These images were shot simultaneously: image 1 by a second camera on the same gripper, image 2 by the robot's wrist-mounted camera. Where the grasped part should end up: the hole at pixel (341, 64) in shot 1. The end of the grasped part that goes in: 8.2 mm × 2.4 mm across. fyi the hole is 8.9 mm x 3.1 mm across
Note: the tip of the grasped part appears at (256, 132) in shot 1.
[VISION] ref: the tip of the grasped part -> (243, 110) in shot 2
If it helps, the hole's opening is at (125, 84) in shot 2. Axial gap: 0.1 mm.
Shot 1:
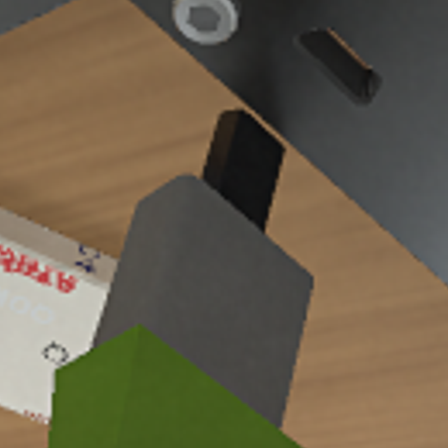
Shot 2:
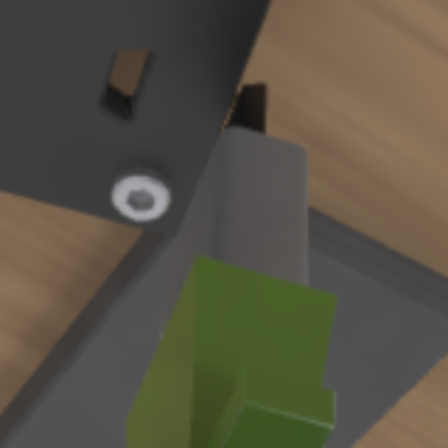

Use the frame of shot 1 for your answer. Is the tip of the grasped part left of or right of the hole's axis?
left
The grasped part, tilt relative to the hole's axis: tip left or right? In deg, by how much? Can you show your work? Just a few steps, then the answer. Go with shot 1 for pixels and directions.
Tip at (256, 132)
30 mm back along its center line: (190, 377)
If it were straight, that would be at (190, 377)
The difference has a component of 0.0 px left
At about 11.59 px/mm, that's 0.0 / 11.59 = 0.0 mm
Its back end leans asin(0.0 / 30) = 0° that way
So: 0 degrees
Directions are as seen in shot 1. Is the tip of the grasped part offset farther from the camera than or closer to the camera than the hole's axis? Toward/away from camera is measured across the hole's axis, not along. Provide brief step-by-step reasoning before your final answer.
Shot 1: tip at (256, 132), hole at (341, 64)
Shot 2: tip at (243, 110), hole at (125, 84)
Let g be the gap along the axis, d the offset away from shot 1's camera, and s the offset to the right in shot 1
s ≈ -6.1 mm
In shot 1 it looks 7.6 mm out along the axis: 0.65 g + 0.76 d + 0.03 s = 7.6
In shot 2 it looks 0.5 mm out along the axis: 0.59 g - 0.39 d - 0.71 s = 0.5
Solving: g = 0.2 mm, d = 10.1 mm
So: farther
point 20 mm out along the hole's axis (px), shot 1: (302, 228)
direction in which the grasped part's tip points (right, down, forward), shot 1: [0.24, -0.85, 0.47]
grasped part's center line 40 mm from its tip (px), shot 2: (223, 424)
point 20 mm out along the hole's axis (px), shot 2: (101, 218)
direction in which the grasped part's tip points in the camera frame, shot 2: [0.09, -0.56, 0.82]
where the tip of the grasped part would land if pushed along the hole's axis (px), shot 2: (243, 110)
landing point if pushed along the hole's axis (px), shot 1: (256, 131)
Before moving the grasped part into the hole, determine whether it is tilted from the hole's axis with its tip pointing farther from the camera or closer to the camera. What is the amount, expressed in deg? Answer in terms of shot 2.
0 degrees
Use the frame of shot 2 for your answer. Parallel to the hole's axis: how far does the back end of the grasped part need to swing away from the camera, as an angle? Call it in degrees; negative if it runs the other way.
0
